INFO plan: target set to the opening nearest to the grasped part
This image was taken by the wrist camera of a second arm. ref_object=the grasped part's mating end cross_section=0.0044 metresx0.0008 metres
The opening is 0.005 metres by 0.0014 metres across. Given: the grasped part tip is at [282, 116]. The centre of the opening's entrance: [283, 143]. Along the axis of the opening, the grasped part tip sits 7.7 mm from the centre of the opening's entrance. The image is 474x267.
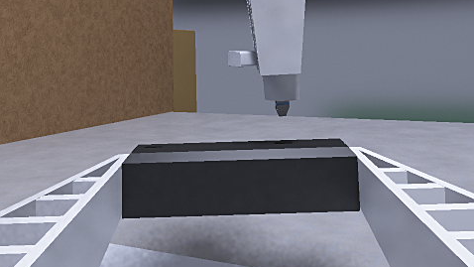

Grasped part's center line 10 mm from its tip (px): [281, 79]
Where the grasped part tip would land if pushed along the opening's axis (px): [283, 144]
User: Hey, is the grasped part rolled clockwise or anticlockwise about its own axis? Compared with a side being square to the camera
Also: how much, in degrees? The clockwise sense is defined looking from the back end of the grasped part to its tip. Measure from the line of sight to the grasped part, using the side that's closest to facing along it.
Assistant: Unclear from this view: probably between 24° anticlockwise and 54° anticlockwise. I'd look again from closer, or from another side.
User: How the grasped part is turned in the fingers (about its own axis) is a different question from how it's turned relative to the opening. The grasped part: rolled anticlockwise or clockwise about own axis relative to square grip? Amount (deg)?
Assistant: Unclear from this view: probably between 7° anticlockwise and 38° anticlockwise. I'd look again from closer, or from another side.
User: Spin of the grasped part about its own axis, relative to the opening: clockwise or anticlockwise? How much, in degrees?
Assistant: Hard to tell from this view: probably between 13° anticlockwise and 43° anticlockwise. A closer look or another angle would help.
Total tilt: 2°
